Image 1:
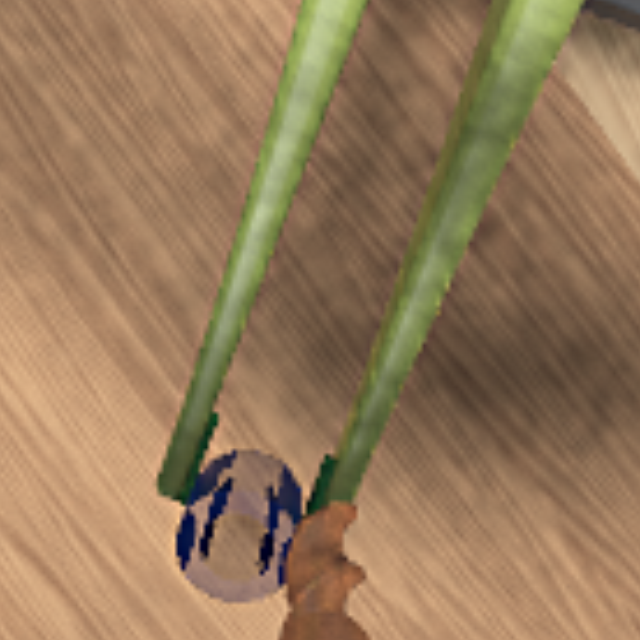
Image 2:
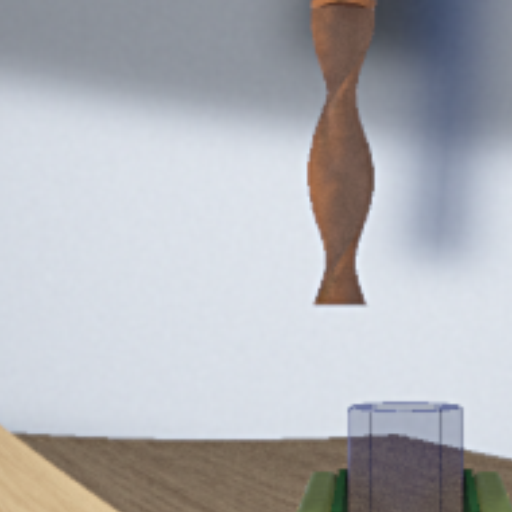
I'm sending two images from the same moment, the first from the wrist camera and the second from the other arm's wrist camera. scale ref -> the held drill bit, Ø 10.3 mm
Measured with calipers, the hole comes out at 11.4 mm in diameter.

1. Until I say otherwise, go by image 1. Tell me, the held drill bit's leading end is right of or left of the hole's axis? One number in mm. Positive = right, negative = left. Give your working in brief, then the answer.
Leading end at (325,524), hole at (236,547)
Gap along the axis ≈ 16.3 mm
Pushed straight in, it lands at (326,490)
Its miss has a component of 81.0 px right
Scale that way ≈ 6.58 px/mm
Offset = 81.0 / 6.58 = 12.3 mm
=> 12.3
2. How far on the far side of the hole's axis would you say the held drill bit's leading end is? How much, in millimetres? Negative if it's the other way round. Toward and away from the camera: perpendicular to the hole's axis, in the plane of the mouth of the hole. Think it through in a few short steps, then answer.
Image 1: leading end at (325,524), hole at (236,547)
Image 2: leading end at (340,305), hole at (405,406)
Let g be the gap along the axis, d the offset away from image 1's camera, and s the offset to the right in image 1
s ≈ 12.3 mm
In image 1 it looks -6.0 mm out along the axis: 0.34 g + 0.94 d - 0.08 s = -6.0
In image 2 it looks 14.9 mm out along the axis: 1.0 g + 0.1 d - 0.02 s = 14.9
Solving: g = 16.3 mm, d = -11.2 mm
=> -11.2
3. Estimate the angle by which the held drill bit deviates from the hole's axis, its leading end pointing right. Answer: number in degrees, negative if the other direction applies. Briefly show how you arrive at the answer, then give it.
Leading end at (325,524)
30 mm back along its center line: (325,599)
If it were straight, that would be at (321,602)
The difference has a component of 3.0 px right
At about 8.39 px/mm, that's 3.0 / 8.39 = 0.4 mm
Its back end leans asin(0.4 / 30) = 1° that way, so its leading end points left
=> -1
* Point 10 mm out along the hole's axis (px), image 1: (231,570)
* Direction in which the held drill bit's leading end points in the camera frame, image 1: [-0.01, 0.00, 1.00]
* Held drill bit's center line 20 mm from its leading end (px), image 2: (341,172)
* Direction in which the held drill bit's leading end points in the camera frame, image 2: [0.01, 0.97, -0.25]
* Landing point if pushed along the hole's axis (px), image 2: (340,415)
